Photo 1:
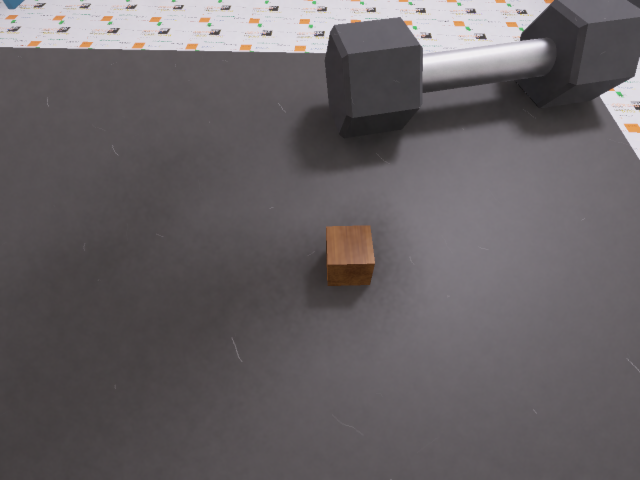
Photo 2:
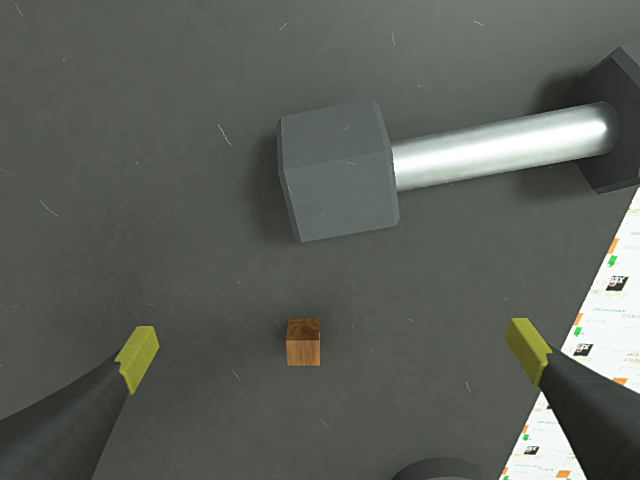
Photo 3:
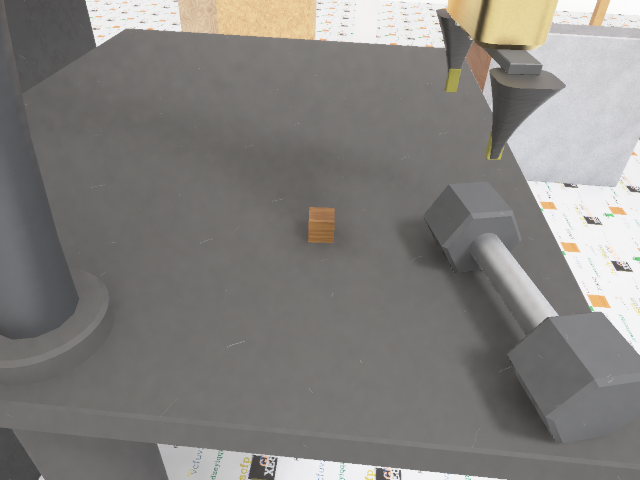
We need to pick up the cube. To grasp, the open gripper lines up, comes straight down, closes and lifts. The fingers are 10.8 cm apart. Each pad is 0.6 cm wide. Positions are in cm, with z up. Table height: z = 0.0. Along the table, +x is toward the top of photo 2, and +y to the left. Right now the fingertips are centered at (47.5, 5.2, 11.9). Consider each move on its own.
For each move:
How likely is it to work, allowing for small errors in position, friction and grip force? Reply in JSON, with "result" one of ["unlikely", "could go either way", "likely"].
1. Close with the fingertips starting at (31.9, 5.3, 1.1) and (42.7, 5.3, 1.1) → {"result": "could go either way"}
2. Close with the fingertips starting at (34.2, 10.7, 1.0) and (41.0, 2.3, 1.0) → {"result": "likely"}
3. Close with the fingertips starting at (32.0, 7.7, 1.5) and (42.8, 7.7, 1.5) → {"result": "likely"}
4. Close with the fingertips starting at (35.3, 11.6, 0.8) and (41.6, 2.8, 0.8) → {"result": "unlikely"}
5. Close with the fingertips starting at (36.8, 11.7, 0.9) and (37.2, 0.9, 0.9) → {"result": "likely"}
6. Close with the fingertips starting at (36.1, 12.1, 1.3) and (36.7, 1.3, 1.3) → {"result": "likely"}
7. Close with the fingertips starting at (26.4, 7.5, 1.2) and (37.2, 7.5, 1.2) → {"result": "unlikely"}
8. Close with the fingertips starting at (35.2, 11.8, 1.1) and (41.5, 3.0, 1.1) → {"result": "unlikely"}
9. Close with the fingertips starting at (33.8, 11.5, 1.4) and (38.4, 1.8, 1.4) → {"result": "unlikely"}
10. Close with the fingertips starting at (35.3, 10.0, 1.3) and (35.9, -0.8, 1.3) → {"result": "unlikely"}
